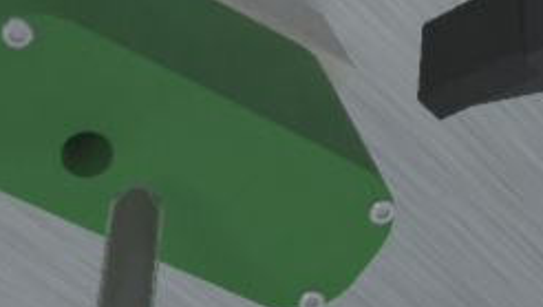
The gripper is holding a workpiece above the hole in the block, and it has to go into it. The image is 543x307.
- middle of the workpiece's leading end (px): (139, 185)
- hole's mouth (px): (86, 154)
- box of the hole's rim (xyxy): [60, 131, 113, 177]
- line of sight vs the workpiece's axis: 32°
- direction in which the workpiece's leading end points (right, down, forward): [0.17, -0.45, 0.88]
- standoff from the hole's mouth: 10.3 mm
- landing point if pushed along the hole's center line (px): (132, 153)
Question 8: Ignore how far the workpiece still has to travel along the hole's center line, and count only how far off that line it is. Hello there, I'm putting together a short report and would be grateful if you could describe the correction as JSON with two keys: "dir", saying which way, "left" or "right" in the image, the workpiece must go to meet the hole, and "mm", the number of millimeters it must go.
{"dir": "left", "mm": 7.7}
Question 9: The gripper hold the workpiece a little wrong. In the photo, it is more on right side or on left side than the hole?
Right side
